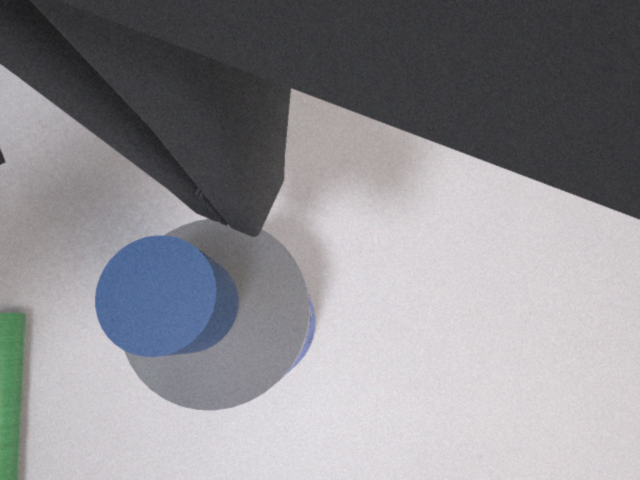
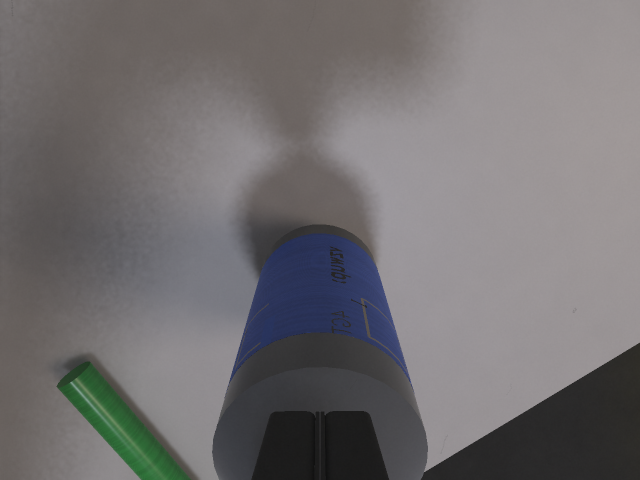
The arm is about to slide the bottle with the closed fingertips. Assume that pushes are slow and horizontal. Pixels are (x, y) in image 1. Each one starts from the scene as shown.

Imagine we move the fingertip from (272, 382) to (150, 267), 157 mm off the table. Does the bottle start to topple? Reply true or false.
true

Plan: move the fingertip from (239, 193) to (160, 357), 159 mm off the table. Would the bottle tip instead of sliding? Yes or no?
Yes
